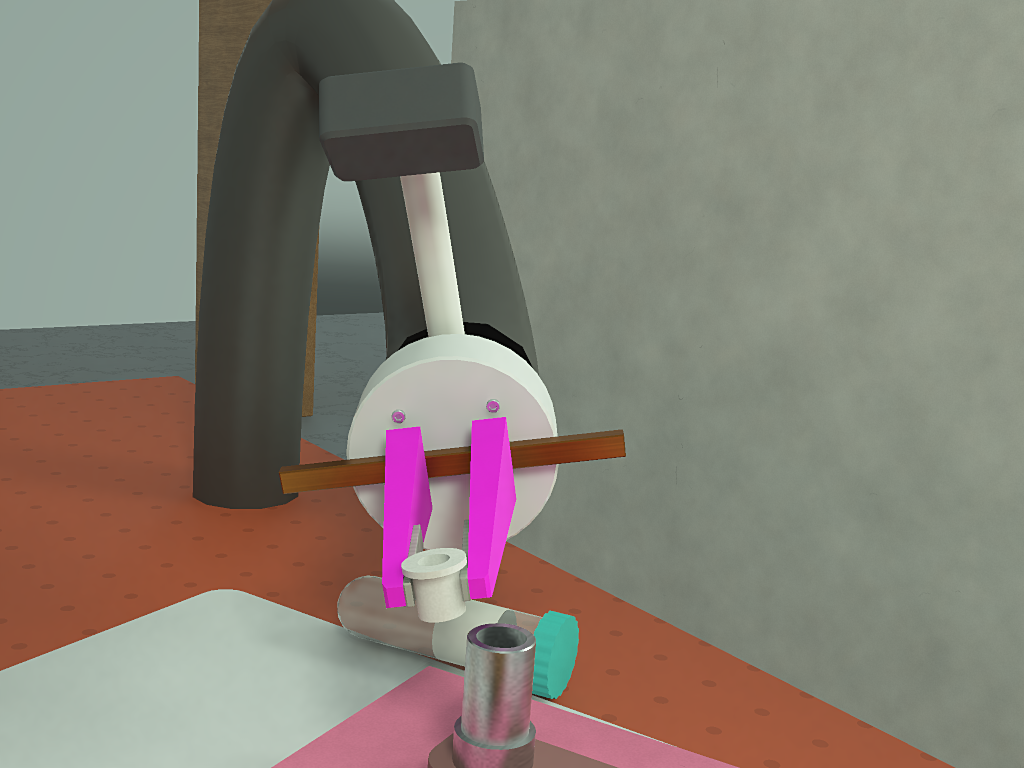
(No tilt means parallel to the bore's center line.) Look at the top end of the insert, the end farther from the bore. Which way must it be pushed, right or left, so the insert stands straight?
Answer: Right
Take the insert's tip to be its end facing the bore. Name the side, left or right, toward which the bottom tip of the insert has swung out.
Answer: right
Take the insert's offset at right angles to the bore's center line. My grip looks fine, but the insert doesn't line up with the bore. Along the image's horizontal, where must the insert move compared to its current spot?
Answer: To the right of it.
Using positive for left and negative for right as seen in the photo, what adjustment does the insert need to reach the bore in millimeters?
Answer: -17.3 mm
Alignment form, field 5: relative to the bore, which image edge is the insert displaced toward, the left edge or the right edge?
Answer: Left edge
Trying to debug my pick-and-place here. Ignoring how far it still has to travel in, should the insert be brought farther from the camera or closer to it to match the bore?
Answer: Closer
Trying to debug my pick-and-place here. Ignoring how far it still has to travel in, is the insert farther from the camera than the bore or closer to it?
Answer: Farther
